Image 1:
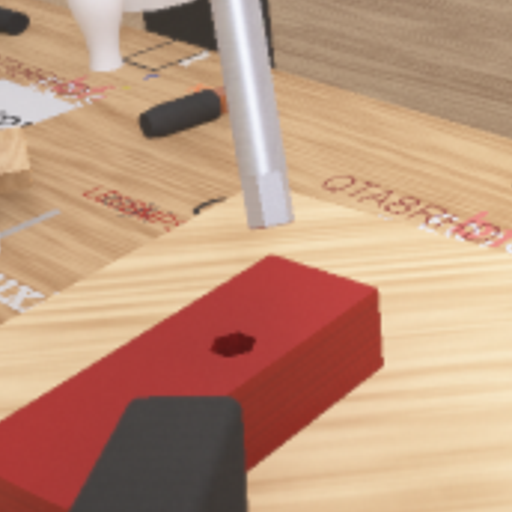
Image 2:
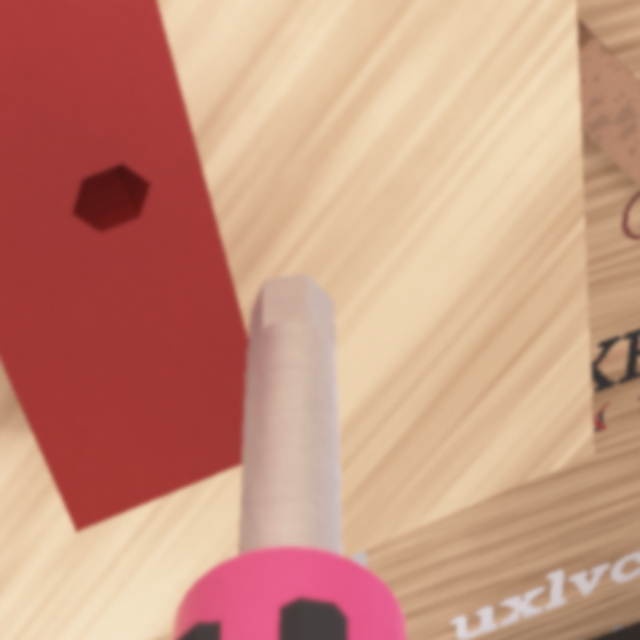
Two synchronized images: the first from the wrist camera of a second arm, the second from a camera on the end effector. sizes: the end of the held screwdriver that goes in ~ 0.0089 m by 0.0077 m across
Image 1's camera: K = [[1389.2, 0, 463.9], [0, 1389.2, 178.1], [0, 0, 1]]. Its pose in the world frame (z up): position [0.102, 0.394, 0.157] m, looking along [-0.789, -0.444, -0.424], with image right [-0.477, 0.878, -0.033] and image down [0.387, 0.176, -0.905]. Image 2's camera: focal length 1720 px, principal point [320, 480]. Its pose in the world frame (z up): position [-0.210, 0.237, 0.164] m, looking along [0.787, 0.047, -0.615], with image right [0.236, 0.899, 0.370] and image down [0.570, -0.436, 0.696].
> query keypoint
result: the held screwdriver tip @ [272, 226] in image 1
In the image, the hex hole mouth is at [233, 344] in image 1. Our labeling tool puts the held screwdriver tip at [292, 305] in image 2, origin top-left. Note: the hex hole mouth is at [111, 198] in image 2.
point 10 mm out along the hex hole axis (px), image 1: [227, 300]

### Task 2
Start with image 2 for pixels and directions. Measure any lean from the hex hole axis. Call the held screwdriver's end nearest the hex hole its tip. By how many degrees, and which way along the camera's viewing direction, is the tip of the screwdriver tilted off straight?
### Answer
18° away from the camera

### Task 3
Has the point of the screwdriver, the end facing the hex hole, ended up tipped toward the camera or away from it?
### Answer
Away from it
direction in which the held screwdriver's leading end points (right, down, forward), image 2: [-0.01, -0.61, 0.79]
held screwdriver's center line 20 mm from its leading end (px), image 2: [291, 416]
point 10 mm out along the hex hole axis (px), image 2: [138, 252]
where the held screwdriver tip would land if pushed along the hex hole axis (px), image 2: [203, 147]

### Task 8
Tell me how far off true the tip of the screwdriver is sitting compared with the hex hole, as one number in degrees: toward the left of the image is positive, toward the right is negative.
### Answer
-16°
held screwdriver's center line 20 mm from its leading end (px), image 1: [254, 119]
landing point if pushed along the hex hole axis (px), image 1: [285, 356]
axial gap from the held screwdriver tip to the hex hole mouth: 28.2 mm

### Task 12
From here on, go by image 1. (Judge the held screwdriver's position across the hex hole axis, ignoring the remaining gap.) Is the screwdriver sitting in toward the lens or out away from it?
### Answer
in

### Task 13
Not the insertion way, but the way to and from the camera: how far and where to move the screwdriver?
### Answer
6.8 mm farther from the camera
